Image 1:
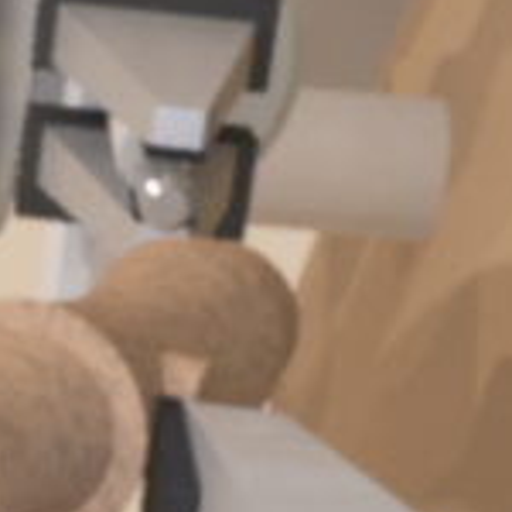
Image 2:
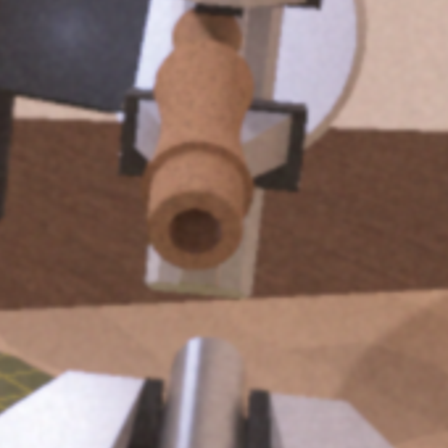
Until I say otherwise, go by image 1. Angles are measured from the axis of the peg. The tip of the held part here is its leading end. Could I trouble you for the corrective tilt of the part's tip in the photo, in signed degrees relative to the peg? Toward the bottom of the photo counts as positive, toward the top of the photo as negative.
-4.5°

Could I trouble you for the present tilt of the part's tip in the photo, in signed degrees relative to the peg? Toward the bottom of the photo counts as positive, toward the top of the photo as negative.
+4.5°

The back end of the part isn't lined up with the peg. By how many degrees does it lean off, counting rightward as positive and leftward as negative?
-21.5°

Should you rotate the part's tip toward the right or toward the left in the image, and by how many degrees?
Toward the left, 21.5°

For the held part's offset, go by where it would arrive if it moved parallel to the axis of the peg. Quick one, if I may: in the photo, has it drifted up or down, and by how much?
Up, 3.8 mm

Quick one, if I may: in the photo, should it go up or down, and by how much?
Down, 3.8 mm

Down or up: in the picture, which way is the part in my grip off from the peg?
up
